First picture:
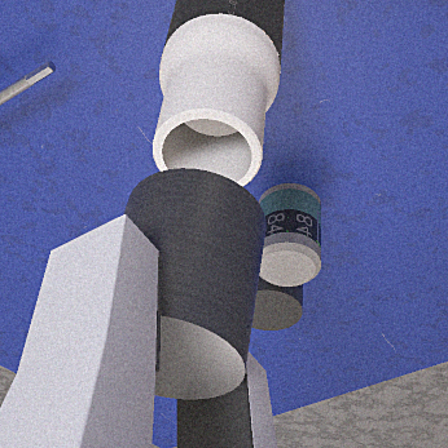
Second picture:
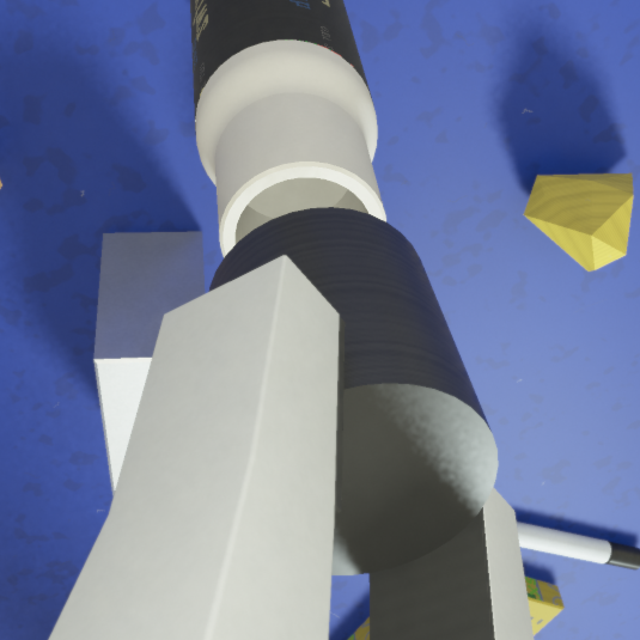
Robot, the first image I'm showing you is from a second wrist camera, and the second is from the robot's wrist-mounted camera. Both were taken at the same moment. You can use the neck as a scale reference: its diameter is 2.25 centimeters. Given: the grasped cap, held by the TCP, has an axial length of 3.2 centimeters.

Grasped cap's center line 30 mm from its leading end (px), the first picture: [165, 352]
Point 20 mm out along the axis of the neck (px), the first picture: [195, 227]
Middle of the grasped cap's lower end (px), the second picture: [318, 302]
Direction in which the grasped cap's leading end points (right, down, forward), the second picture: [-0.20, -0.65, 0.73]

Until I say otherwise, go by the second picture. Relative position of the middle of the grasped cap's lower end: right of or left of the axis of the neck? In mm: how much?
Right, 0.4 mm

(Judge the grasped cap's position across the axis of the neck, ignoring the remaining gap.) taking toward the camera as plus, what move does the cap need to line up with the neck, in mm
-1.7 mm
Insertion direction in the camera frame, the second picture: [-0.15, -0.68, 0.72]
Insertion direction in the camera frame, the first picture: [0.12, -0.80, 0.59]
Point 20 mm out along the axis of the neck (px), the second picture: [320, 332]
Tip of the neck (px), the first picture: [206, 156]
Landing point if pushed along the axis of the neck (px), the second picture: [305, 226]

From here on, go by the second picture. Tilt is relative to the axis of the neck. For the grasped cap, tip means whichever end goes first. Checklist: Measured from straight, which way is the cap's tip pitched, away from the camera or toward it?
The tip is pitched 2° away from the camera.

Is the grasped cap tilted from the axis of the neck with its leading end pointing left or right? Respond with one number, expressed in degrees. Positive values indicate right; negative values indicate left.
-3

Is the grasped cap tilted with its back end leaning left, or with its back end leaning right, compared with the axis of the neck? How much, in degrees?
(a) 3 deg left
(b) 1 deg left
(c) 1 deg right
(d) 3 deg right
d
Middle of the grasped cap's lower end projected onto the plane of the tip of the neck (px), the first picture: [205, 162]
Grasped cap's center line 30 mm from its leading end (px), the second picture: [365, 476]
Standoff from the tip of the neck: 16.4 mm
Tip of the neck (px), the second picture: [304, 237]
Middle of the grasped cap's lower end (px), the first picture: [196, 219]

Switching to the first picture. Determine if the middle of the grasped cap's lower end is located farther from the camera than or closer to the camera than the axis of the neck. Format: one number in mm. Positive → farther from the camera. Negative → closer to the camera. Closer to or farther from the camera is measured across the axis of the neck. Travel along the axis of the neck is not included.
1.7

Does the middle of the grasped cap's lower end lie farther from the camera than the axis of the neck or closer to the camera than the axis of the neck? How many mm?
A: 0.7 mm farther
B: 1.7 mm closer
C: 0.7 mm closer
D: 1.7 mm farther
D
